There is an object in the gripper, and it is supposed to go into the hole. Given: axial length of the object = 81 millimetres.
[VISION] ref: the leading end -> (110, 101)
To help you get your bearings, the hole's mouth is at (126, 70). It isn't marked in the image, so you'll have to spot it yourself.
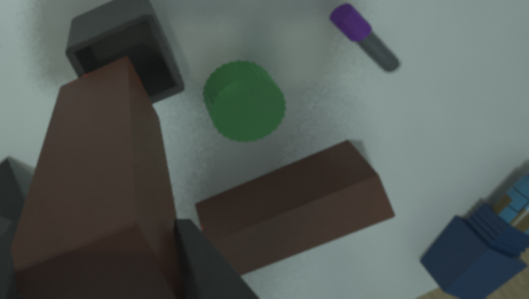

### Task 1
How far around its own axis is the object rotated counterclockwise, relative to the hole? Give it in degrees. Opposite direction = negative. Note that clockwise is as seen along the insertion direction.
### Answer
+2
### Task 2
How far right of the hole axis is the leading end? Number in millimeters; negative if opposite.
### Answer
-6.5
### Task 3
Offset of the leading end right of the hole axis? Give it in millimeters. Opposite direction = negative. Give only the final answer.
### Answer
-6.5
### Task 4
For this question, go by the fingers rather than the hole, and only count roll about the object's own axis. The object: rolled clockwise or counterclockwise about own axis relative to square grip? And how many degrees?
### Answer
27° counterclockwise
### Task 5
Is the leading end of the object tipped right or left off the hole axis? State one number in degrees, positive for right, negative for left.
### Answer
+2
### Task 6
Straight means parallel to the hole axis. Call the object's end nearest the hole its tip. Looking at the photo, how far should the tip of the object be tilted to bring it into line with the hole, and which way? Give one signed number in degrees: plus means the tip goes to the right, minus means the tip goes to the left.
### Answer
-2°
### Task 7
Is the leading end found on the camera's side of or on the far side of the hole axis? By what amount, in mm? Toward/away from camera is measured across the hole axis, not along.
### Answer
5.4 mm to the far side
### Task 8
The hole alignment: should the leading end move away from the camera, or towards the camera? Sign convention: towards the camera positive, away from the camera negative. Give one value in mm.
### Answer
+5.4
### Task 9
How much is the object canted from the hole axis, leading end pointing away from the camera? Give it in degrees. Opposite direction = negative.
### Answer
+5
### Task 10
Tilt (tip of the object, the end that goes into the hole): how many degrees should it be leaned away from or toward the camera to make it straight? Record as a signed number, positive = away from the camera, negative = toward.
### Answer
-5°
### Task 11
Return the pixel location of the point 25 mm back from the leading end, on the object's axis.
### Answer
(108, 138)
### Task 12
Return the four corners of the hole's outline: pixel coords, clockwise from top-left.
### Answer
(73, 53), (146, 22), (176, 87), (107, 115)
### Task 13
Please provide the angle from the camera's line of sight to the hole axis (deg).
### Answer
27
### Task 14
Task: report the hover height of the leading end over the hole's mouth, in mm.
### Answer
12.2
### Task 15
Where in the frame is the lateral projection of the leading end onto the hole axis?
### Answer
(127, 86)
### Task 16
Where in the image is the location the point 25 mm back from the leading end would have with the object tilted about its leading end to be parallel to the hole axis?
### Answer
(111, 144)
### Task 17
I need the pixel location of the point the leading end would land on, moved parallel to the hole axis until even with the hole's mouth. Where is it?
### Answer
(109, 84)
